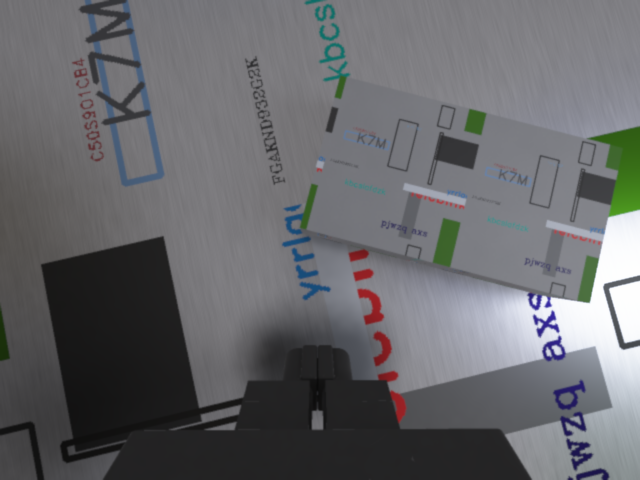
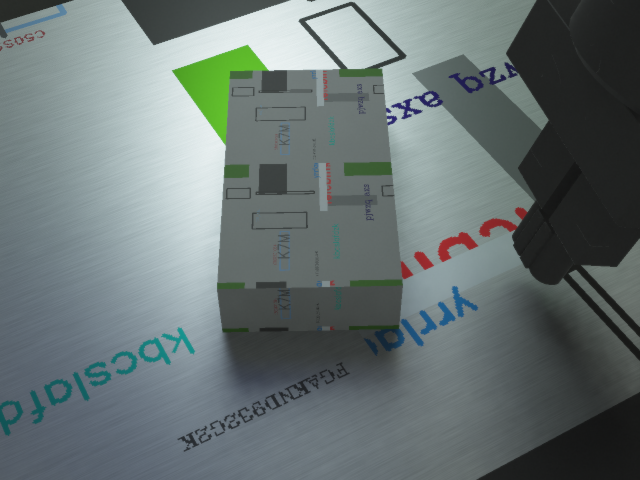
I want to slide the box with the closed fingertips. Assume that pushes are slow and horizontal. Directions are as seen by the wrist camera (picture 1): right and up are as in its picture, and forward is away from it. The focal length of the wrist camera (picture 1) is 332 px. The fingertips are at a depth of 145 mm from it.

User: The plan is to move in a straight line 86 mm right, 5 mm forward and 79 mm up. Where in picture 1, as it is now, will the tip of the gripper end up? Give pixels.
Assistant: (508, 181)

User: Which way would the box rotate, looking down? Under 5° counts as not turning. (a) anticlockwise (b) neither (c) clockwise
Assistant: a
